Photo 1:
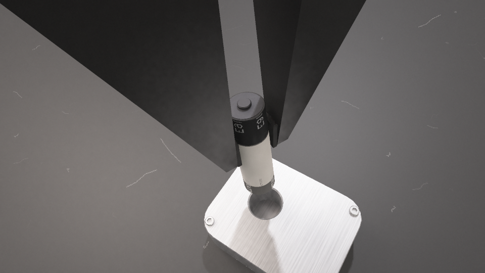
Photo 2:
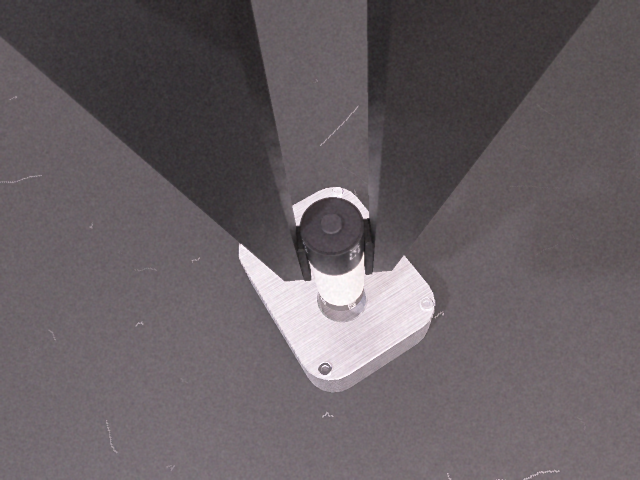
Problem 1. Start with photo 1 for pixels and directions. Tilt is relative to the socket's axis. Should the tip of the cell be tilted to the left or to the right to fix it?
The tip should be tilted to the left.
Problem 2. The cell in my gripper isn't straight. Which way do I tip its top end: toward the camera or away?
Toward the camera.
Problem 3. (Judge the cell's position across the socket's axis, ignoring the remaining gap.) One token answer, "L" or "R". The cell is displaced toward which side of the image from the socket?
L
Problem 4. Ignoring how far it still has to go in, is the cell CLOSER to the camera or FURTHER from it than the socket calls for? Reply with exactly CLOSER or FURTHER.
FURTHER
